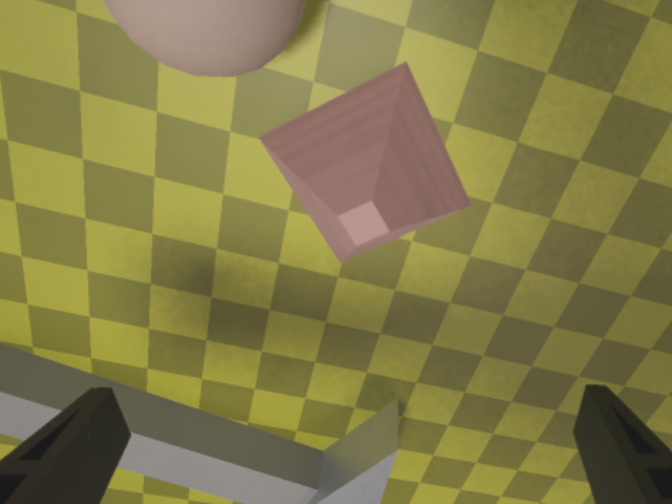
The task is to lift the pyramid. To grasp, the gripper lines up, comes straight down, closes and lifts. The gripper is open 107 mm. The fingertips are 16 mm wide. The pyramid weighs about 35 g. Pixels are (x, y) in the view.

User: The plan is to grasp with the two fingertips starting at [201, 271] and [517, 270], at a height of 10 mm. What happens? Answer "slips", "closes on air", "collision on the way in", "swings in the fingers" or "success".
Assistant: slips
